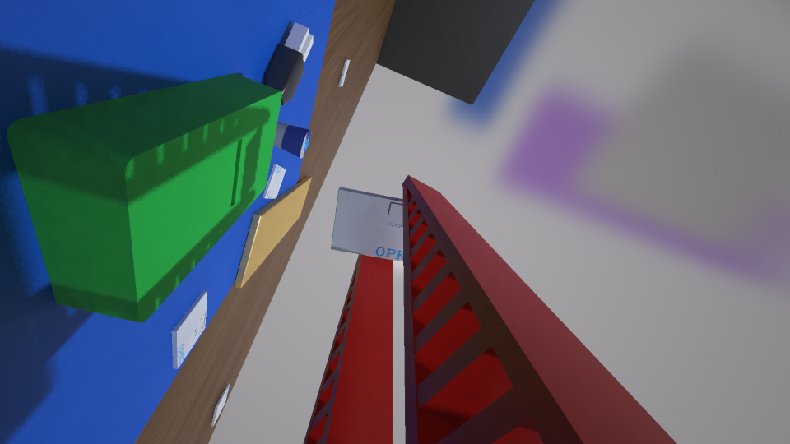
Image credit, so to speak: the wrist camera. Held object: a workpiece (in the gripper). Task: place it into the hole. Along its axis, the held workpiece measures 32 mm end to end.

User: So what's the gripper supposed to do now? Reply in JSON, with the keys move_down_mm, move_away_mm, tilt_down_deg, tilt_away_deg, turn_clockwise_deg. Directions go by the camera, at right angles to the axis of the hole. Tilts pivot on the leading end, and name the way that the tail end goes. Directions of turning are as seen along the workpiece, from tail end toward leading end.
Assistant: {"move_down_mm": -4.0, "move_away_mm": 2.0, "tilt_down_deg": 8, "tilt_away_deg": 5, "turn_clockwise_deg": -1}

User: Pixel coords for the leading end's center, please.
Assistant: [334, 219]

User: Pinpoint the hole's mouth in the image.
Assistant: [236, 174]

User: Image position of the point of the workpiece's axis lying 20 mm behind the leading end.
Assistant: [392, 230]

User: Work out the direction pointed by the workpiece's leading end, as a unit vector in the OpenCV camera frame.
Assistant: [-0.98, -0.18, -0.10]

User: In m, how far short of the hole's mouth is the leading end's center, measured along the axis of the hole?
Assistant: 0.0345 m

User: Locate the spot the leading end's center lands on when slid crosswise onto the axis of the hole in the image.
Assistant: [338, 208]

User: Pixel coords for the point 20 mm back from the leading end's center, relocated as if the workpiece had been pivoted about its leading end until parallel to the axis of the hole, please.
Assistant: [389, 237]

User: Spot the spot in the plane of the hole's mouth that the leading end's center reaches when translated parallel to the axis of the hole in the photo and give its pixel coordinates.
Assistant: [229, 185]
